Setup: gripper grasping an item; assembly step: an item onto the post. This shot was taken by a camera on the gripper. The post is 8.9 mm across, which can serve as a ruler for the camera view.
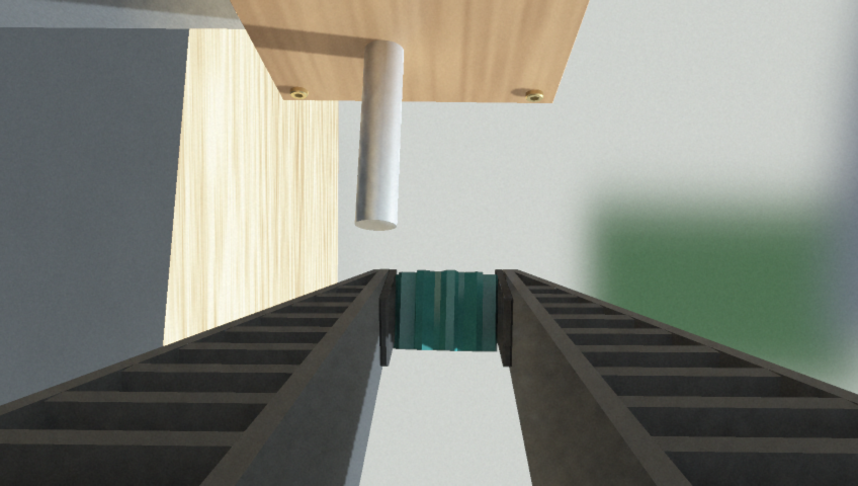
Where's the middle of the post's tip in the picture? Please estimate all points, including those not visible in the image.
(375, 225)
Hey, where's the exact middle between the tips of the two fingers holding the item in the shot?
(445, 298)
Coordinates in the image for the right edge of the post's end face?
(396, 226)
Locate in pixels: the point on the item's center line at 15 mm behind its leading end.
(445, 342)
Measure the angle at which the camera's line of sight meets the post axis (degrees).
75 deg
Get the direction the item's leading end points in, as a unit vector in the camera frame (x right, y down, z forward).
[0.03, -0.99, 0.15]
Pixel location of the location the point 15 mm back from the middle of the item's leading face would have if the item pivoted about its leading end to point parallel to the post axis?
(445, 341)
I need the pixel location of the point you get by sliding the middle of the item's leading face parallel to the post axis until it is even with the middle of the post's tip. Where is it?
(447, 241)
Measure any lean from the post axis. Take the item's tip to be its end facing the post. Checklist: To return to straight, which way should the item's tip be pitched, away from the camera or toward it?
The tip should be pitched 5° away from the camera.
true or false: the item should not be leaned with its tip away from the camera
false
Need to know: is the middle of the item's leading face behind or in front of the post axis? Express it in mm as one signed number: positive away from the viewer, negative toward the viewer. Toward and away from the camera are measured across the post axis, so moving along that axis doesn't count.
+12.3
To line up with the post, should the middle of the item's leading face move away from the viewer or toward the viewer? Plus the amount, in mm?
Toward, 12.3 mm
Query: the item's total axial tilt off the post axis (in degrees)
5 deg
